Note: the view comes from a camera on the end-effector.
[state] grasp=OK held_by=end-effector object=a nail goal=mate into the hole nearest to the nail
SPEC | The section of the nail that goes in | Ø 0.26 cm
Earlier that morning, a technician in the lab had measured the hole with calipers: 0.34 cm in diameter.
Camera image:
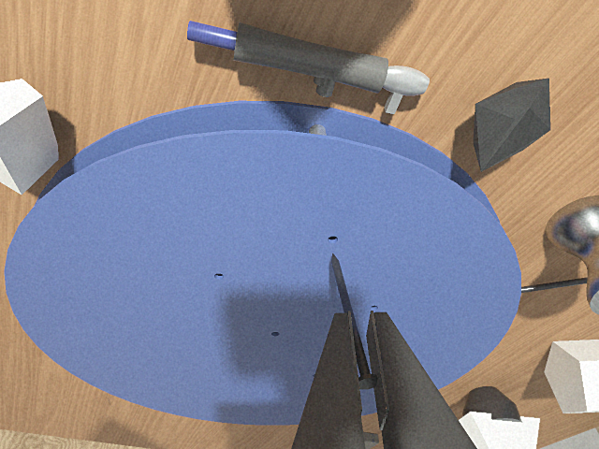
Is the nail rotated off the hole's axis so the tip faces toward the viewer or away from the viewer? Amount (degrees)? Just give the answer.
3° away

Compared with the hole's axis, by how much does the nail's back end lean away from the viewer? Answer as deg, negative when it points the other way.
-3

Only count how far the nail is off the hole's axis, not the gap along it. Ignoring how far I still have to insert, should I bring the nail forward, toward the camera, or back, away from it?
I should bring it forward.

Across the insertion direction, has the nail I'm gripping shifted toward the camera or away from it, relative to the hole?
It has shifted away from the camera.

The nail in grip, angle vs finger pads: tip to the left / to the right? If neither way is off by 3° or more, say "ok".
left

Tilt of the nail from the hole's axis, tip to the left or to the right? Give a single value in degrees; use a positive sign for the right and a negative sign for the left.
-7

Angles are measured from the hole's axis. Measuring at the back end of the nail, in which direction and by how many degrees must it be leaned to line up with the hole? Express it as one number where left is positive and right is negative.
+7°

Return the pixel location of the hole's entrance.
(332, 239)

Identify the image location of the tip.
(332, 253)

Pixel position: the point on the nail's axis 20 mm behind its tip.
(346, 303)

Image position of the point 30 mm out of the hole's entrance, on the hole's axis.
(340, 321)

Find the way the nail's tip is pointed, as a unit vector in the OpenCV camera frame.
[-0.13, -0.65, 0.75]

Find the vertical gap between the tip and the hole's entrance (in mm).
2.9

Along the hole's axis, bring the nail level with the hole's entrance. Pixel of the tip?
(332, 246)

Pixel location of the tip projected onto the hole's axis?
(333, 246)

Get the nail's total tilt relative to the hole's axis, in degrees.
7
